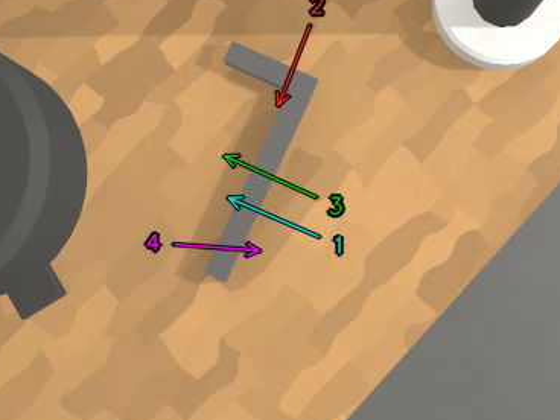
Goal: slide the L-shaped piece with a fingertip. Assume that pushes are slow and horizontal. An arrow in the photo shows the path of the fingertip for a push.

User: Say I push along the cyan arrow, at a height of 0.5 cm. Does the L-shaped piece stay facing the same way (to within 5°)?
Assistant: No
